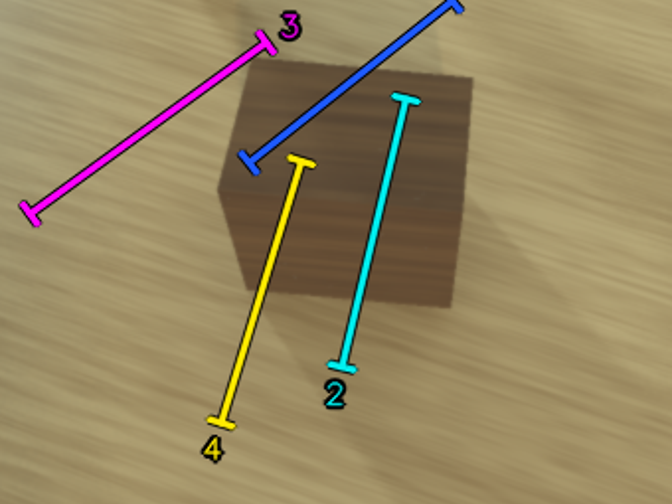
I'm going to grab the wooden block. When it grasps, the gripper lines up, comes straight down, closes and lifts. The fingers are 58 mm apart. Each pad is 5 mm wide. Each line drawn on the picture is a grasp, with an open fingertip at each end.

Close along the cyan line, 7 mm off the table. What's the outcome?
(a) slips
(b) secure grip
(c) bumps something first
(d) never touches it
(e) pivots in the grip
b
